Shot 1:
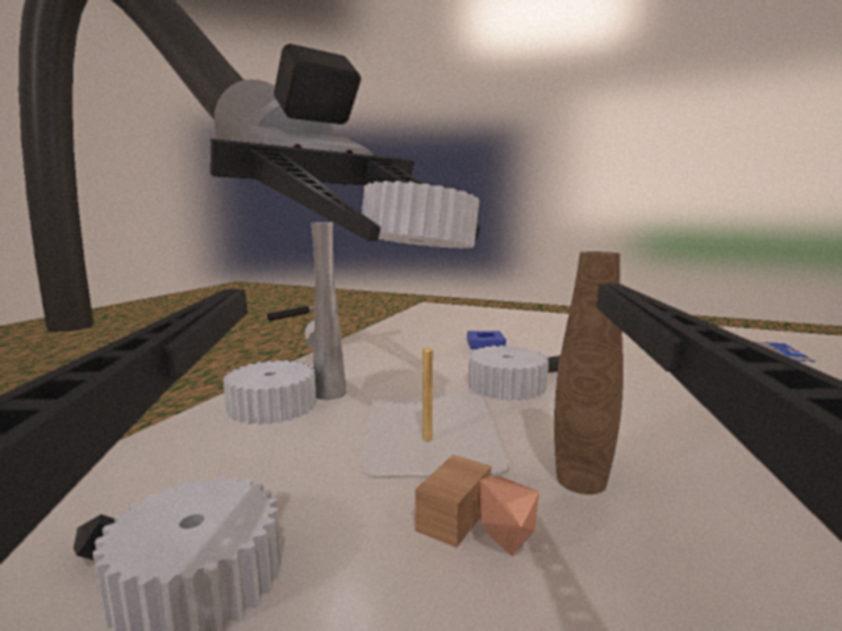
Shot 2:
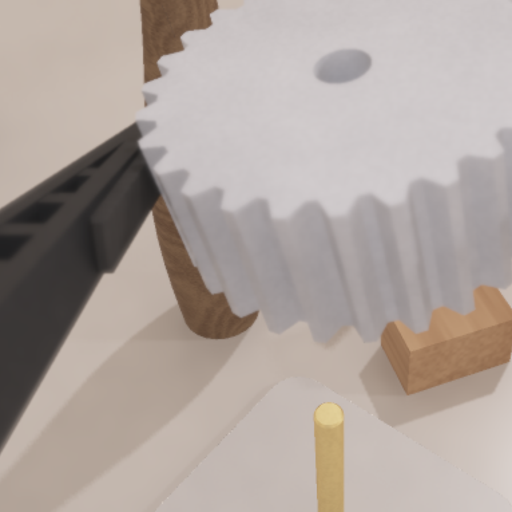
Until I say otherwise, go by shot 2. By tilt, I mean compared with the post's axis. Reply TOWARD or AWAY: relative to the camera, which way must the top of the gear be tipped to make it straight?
AWAY
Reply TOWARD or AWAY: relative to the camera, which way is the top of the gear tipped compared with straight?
TOWARD
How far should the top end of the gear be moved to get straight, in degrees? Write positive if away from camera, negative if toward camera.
+2°
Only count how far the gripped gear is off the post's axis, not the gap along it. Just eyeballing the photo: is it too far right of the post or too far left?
It's too far right.
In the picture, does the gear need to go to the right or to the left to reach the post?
It needs to go to the left.
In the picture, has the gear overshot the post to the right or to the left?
It has overshot to the right.
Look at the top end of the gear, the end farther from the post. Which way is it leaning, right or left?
Left
